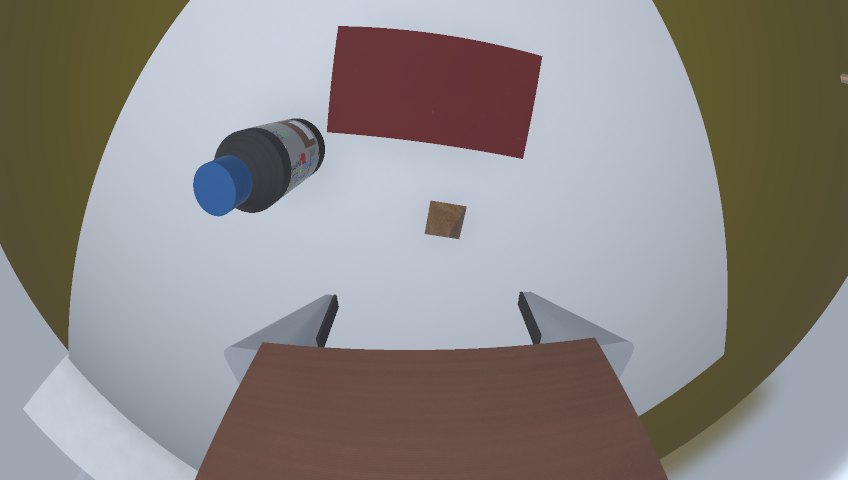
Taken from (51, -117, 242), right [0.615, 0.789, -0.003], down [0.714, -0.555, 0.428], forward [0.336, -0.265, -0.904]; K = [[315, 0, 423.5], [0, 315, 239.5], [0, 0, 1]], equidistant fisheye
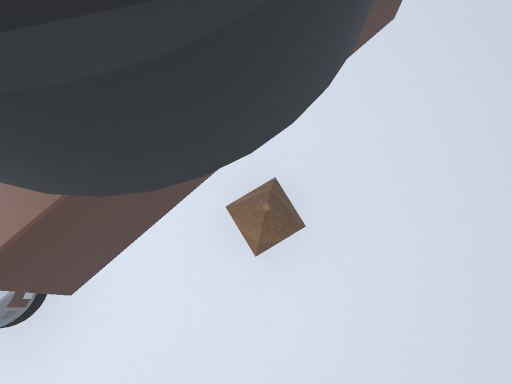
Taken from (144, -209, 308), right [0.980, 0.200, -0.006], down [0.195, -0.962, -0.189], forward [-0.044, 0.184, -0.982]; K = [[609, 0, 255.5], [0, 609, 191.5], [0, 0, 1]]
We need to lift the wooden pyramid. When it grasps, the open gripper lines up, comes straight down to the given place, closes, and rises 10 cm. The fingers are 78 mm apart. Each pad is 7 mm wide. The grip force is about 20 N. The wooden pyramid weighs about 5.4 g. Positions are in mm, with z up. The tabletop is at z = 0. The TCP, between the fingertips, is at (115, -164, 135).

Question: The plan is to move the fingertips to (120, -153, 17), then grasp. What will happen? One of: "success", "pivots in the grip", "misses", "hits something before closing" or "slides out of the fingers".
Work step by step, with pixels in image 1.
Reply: Open fingertips: (391, 204) and (494, 202)
Their height above the table: 17 mm
Way in: clear.
Between the pads: nothing. They close 10 mm to the side of it.
Answer: misses

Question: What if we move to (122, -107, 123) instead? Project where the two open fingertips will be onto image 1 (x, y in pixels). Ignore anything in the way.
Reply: (454, 227) and (617, 226)

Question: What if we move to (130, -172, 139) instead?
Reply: (348, 335) and (520, 332)

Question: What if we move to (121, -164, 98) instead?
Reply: (362, 268) and (507, 265)

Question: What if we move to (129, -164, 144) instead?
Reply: (357, 335) and (538, 330)

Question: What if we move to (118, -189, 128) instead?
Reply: (312, 320) and (473, 321)

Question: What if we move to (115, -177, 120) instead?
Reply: (327, 294) and (488, 293)

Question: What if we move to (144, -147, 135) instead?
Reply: (411, 325) and (575, 317)

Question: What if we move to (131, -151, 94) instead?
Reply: (393, 263) and (533, 260)
